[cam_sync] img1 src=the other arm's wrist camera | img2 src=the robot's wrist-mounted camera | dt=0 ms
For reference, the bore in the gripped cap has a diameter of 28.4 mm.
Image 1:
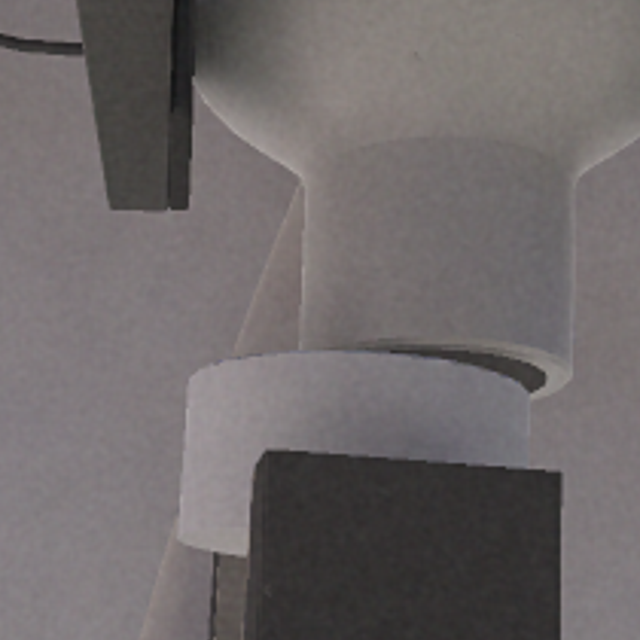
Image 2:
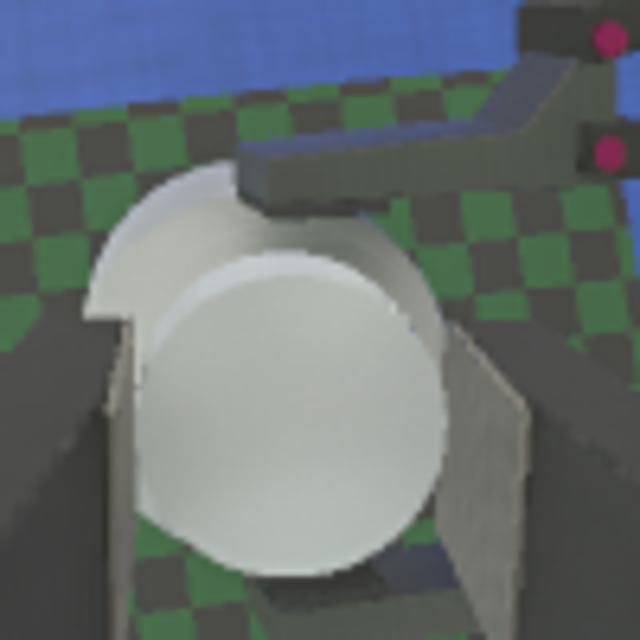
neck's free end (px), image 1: x=433, y=379
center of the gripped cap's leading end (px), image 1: x=357, y=391
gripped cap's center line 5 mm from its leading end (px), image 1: x=354, y=442
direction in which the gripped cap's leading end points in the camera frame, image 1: [0.06, -0.99, 0.15]
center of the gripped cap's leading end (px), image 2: x=282, y=394
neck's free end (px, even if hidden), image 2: x=284, y=451
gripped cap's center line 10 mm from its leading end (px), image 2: x=288, y=416
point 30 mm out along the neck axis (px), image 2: x=310, y=542
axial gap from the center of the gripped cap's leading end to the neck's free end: 2 mm
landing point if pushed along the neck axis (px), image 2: x=281, y=390
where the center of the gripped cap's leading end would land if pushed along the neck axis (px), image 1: x=358, y=375

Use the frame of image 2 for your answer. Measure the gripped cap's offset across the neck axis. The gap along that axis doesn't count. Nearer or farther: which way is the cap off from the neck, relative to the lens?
Nearer

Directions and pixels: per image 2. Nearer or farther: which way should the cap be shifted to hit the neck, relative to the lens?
Farther

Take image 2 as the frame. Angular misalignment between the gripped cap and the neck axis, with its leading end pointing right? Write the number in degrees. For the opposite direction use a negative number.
1.2

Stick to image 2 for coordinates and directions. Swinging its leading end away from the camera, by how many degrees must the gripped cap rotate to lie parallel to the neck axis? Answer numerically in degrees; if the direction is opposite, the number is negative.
-1.2
